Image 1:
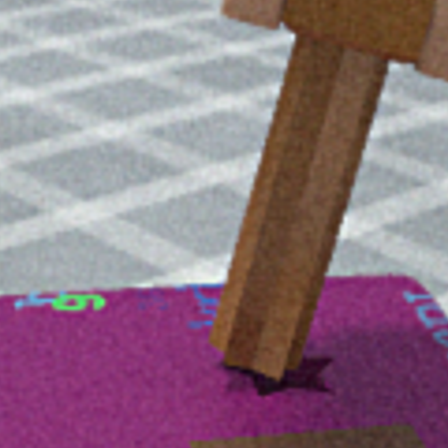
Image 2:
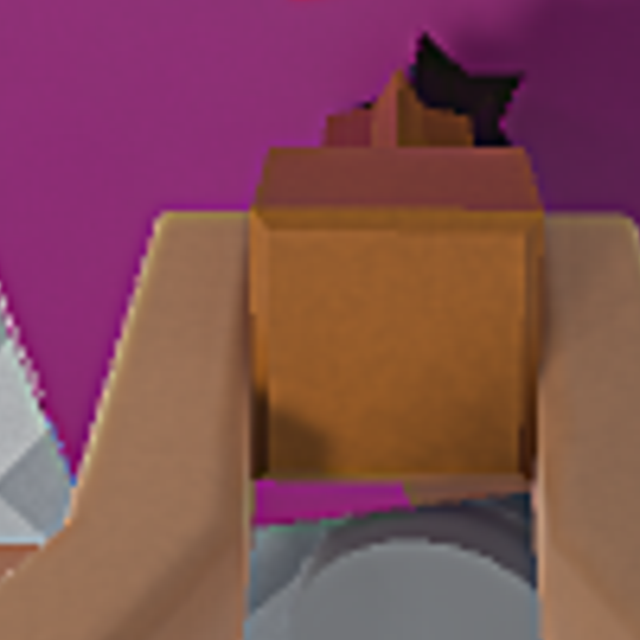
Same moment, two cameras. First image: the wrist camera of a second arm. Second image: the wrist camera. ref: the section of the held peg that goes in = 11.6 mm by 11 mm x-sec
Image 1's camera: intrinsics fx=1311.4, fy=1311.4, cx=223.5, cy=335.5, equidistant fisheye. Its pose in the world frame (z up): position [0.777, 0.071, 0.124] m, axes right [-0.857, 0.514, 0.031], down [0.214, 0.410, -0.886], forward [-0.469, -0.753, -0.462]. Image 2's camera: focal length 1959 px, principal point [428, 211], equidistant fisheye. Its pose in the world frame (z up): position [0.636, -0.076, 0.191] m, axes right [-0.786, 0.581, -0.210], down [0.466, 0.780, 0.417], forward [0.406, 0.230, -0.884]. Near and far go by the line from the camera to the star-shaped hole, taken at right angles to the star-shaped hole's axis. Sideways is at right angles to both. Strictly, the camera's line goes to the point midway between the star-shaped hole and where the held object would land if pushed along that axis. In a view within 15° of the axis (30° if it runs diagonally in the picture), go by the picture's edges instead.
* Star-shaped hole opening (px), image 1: [283, 369]
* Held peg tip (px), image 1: [252, 360]
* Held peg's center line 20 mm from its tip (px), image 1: [298, 203]
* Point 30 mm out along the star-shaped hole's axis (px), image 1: [297, 136]
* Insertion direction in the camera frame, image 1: [-0.03, 0.89, 0.46]
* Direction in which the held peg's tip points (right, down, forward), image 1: [-0.27, 0.92, 0.28]
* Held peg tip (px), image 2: [397, 138]
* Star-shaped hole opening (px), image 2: [448, 118]
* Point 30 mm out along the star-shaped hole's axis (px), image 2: [359, 284]
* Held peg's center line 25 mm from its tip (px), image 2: [397, 211]
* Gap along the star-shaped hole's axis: 1.8 mm
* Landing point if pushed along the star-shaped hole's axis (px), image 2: [402, 130]
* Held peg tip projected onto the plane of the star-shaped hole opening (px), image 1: [251, 372]
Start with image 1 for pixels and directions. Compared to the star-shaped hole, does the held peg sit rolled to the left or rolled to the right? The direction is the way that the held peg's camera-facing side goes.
Left
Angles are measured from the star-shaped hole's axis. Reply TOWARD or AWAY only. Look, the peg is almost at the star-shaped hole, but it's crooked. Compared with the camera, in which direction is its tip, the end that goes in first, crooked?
TOWARD
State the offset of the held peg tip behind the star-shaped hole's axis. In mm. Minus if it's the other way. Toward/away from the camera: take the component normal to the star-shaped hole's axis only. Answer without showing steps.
-1.2
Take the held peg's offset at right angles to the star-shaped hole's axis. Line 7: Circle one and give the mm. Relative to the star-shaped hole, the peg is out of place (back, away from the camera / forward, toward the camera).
Forward, toward the camera, 1.2 mm
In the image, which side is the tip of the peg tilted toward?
Left
